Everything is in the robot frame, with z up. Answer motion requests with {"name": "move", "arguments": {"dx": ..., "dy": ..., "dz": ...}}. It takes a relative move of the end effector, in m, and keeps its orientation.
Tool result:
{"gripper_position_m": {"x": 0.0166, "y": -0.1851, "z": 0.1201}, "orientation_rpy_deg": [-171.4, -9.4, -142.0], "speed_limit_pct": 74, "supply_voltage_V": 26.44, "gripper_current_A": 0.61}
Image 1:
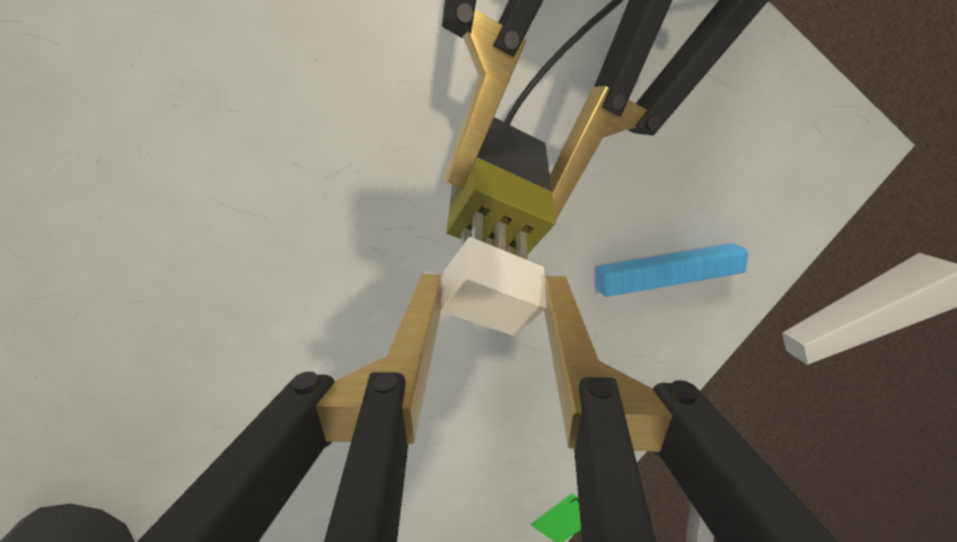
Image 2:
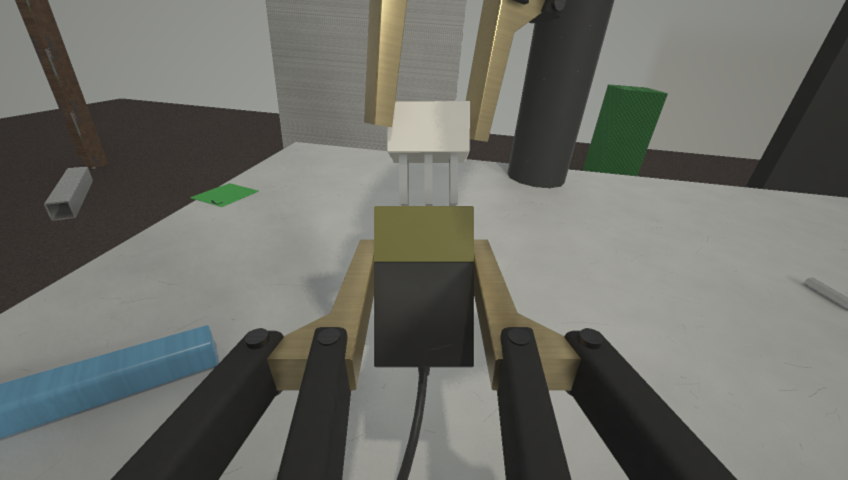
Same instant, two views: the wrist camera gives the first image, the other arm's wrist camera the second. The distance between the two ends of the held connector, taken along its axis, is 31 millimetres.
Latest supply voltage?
26.44 V
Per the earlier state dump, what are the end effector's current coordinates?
{"x": 0.0166, "y": -0.1851, "z": 0.1201}
